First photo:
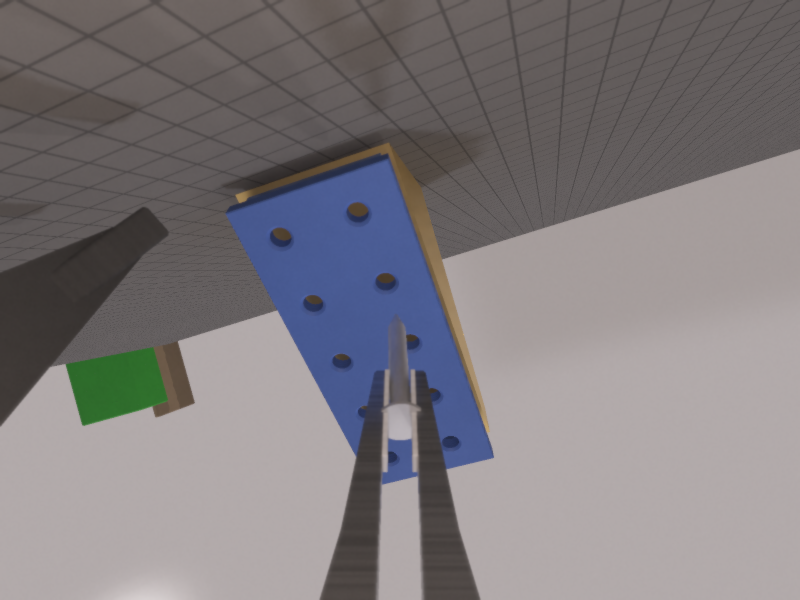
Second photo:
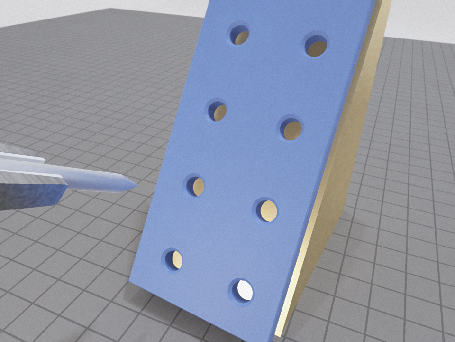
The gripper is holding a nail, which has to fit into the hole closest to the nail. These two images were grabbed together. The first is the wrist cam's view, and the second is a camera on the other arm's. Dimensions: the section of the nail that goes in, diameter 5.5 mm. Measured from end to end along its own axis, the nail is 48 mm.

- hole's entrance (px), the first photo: (385, 283)
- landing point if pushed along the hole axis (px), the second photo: (181, 188)
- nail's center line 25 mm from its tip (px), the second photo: (71, 178)
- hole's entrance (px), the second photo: (193, 186)
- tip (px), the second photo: (136, 185)
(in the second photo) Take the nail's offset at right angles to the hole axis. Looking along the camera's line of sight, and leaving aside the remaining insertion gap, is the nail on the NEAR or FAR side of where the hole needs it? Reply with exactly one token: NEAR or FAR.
FAR
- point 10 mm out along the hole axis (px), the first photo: (385, 297)
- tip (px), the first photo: (395, 314)
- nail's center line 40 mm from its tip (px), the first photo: (400, 399)
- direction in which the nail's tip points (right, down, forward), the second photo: [0.42, 0.10, 0.90]
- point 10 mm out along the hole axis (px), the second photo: (179, 185)
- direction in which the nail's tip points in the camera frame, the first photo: [-0.03, -0.52, 0.85]
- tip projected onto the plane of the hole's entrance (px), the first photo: (395, 274)
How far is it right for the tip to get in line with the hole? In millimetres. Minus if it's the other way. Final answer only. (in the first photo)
-3.6
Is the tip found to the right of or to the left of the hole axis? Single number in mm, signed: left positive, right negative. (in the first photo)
-3.6
